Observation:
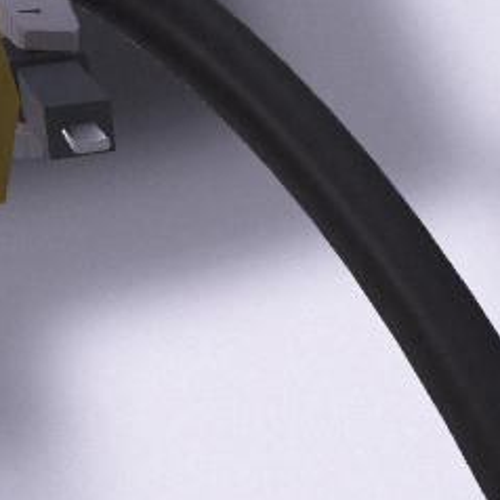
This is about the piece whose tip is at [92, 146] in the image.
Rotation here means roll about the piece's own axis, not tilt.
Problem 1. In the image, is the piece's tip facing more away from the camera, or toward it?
Toward
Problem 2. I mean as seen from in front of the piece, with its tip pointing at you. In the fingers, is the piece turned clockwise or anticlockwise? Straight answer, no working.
Anticlockwise
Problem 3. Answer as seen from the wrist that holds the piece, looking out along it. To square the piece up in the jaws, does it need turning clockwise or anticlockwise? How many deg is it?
9° anticlockwise
